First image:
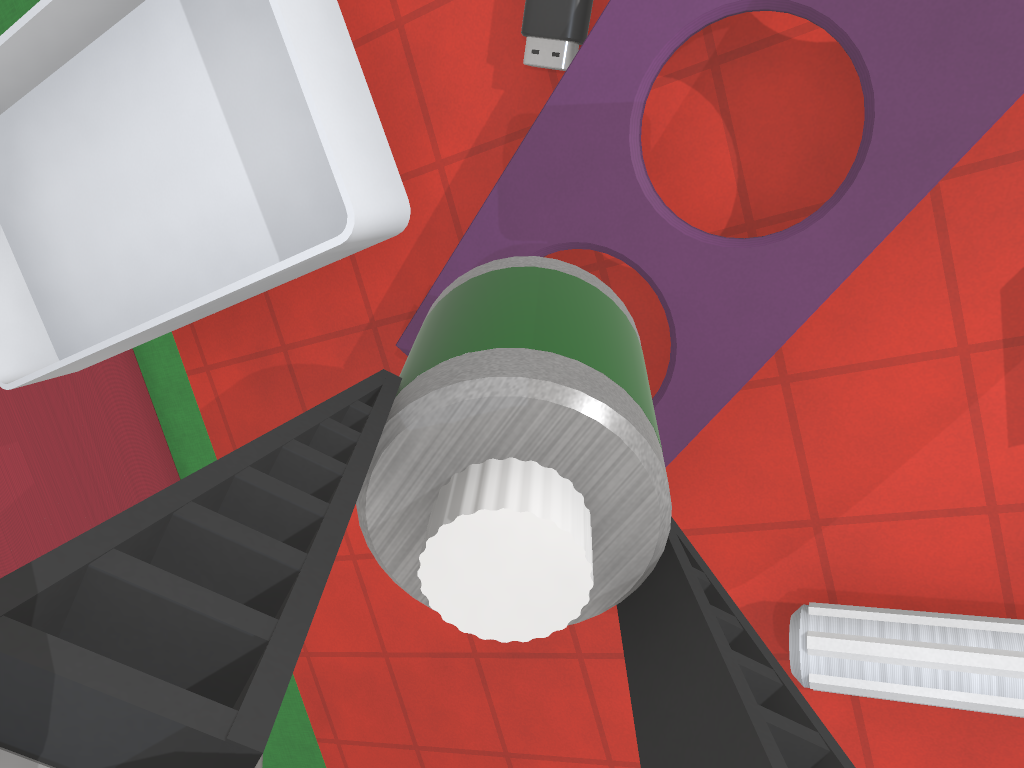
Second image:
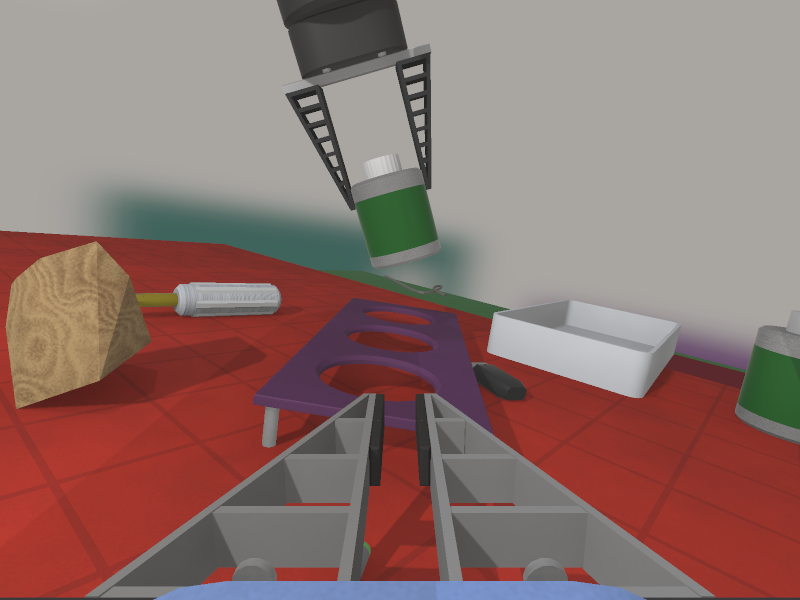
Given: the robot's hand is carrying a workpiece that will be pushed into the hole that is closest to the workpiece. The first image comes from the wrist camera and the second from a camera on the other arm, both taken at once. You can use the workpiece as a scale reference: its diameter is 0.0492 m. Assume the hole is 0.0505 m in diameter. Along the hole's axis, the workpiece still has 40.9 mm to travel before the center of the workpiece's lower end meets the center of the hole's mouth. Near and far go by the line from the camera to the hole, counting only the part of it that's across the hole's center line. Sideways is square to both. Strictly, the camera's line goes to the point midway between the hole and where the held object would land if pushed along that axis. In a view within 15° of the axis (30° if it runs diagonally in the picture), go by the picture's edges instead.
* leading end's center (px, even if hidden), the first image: (529, 359)
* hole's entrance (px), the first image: (577, 342)
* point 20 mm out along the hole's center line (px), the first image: (549, 360)
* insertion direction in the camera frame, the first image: [0.42, -0.26, 0.87]
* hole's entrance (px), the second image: (398, 314)
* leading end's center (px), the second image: (407, 259)
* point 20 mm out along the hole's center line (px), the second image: (402, 287)
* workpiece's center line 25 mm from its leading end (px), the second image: (397, 224)
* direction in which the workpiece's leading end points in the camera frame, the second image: [0.26, 0.95, 0.19]
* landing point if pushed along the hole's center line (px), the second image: (398, 316)
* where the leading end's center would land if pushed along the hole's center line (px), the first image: (589, 324)
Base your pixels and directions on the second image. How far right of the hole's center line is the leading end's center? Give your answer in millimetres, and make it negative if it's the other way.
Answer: 0.2
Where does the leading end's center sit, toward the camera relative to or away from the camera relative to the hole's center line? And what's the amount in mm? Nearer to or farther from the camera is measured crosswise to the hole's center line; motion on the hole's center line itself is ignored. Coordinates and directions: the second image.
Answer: toward, 6.5 mm
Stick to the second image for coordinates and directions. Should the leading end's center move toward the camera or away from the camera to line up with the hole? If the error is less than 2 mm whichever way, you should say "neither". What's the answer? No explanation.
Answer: away
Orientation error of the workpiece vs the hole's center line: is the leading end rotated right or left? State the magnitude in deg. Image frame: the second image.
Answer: right, 23°
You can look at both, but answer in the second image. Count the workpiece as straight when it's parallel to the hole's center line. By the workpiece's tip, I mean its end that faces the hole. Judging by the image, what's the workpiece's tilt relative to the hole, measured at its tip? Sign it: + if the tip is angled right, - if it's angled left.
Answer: 23°
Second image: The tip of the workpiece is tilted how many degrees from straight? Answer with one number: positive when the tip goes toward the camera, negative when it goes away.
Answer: -2°
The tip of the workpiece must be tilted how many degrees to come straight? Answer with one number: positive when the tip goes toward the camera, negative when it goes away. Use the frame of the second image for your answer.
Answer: +2°
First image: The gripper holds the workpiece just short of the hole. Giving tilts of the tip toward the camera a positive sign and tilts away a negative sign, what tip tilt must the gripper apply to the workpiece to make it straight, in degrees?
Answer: +11°
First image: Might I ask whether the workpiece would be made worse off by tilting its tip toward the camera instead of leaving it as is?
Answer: No
